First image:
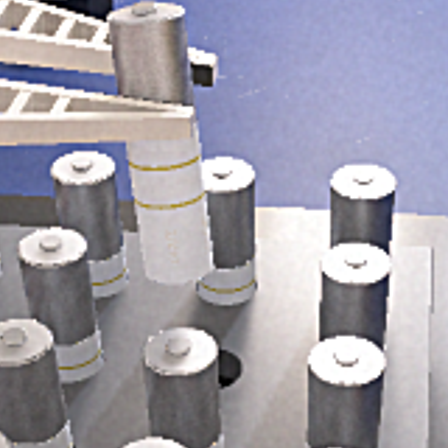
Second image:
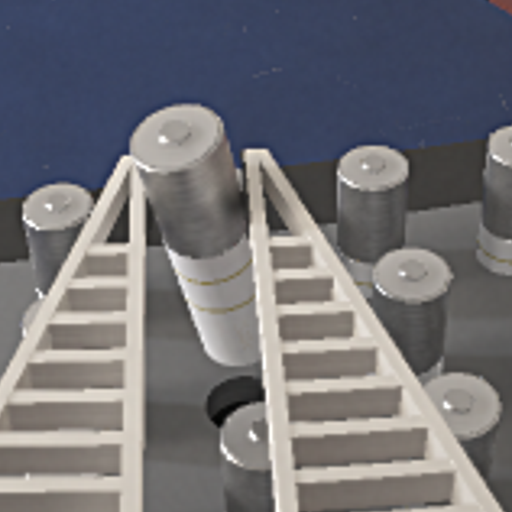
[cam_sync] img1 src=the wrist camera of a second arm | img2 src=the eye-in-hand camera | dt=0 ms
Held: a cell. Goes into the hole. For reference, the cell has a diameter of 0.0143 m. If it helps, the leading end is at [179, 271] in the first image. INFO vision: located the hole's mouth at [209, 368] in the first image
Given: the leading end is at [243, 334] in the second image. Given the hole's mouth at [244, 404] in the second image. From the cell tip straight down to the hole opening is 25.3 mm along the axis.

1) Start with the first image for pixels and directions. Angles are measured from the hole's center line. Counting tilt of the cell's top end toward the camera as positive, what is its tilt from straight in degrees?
-10.9°

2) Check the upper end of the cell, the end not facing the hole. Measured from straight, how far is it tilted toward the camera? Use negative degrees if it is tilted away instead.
-10.9°

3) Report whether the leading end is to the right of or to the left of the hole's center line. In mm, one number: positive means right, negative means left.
-4.9

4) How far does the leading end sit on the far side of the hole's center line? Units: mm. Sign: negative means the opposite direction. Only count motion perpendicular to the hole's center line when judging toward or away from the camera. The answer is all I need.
0.9

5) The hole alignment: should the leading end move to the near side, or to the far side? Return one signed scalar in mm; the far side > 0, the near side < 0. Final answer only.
-0.9
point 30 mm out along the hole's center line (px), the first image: [202, 252]
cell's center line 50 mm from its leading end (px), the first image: [145, 11]
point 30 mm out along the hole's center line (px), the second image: [238, 296]
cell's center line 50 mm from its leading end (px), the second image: [175, 135]
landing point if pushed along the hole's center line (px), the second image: [247, 424]
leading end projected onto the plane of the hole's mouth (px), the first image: [187, 367]

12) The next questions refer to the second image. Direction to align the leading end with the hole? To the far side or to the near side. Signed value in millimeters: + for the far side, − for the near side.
5.0

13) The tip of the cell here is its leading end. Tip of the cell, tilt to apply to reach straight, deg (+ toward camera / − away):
6.1°
